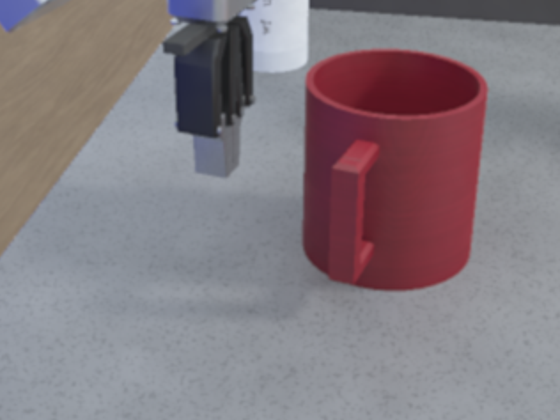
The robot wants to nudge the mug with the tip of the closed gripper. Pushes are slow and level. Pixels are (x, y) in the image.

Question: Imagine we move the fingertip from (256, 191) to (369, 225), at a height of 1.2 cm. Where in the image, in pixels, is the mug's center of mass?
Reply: (386, 184)

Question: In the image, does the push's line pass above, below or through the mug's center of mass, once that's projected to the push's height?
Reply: Through it

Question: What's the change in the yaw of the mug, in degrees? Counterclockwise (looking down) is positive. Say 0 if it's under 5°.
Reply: 0
